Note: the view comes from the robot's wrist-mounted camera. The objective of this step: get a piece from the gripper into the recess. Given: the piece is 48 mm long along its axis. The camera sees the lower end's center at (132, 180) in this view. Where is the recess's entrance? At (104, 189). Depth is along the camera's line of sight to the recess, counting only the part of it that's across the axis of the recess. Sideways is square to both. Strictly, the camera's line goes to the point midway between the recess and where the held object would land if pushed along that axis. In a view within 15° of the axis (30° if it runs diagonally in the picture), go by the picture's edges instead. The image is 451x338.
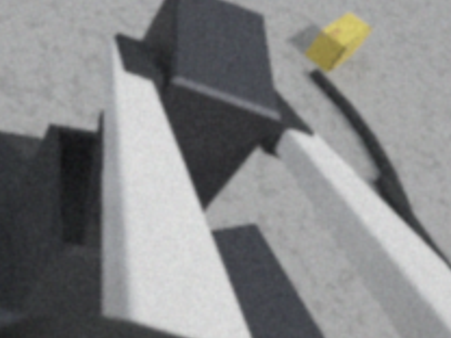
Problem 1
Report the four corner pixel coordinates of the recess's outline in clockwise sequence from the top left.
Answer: (58, 130), (140, 144), (157, 256), (62, 242)
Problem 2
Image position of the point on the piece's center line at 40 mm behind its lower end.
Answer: (205, 70)
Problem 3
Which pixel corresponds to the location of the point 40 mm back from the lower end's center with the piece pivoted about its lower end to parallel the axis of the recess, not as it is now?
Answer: (197, 68)
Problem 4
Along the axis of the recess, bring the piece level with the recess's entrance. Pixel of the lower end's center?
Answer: (118, 202)
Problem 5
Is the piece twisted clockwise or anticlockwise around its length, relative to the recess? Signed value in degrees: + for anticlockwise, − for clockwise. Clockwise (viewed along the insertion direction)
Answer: -9.9
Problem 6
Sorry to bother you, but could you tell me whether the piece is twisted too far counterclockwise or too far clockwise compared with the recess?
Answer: Clockwise
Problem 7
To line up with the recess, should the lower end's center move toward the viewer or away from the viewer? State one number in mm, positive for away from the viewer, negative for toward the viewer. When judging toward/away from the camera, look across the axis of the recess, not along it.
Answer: +2
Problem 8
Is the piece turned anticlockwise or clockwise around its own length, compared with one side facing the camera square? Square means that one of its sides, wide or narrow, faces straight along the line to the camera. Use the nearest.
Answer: anticlockwise
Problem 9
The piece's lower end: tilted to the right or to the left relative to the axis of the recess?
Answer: left
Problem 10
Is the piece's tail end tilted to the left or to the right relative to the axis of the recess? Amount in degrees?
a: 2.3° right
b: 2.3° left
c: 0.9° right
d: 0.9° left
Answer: a
